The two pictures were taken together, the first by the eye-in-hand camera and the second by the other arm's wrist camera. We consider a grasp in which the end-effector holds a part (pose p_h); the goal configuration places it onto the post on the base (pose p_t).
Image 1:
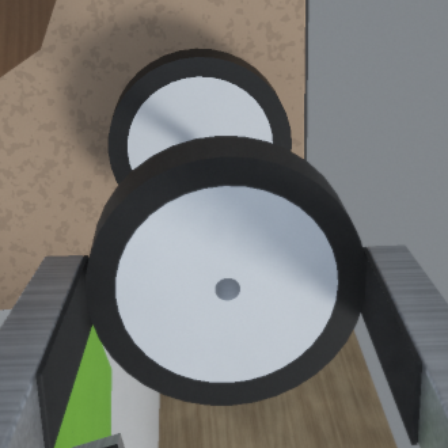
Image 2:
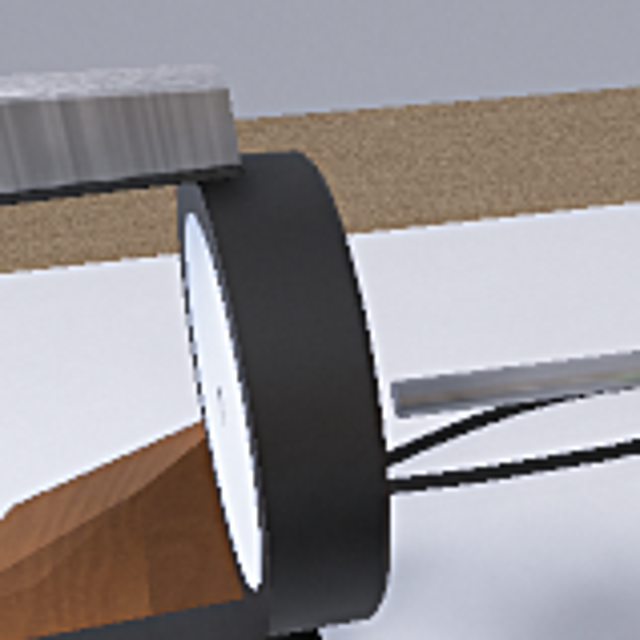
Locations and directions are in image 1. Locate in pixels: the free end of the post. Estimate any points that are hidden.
(209, 236)

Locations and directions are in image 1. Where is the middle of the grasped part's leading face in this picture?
(223, 257)

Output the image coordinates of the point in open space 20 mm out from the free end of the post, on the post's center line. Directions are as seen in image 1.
(215, 289)

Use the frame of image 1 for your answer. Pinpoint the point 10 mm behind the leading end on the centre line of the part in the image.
(227, 284)

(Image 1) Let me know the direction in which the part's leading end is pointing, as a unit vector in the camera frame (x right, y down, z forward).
[-0.06, -0.34, 0.94]

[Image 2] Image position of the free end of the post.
(395, 400)

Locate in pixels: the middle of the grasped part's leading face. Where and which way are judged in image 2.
(335, 392)

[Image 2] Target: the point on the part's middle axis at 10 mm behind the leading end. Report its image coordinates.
(236, 404)

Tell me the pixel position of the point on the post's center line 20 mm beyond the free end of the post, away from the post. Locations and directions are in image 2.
(202, 424)

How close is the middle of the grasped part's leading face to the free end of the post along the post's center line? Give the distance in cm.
0.65 cm

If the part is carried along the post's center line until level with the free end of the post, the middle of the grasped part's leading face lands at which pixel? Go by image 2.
(397, 384)

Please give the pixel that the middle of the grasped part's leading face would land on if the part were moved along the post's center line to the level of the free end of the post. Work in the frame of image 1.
(221, 241)

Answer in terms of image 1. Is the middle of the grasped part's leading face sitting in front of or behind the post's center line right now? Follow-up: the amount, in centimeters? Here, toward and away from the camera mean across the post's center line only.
Behind, 0.14 cm

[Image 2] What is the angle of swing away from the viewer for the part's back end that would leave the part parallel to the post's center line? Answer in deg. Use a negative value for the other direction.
0.0

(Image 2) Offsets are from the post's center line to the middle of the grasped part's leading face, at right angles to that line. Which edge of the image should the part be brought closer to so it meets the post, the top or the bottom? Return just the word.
bottom

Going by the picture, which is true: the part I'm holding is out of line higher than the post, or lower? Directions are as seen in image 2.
higher
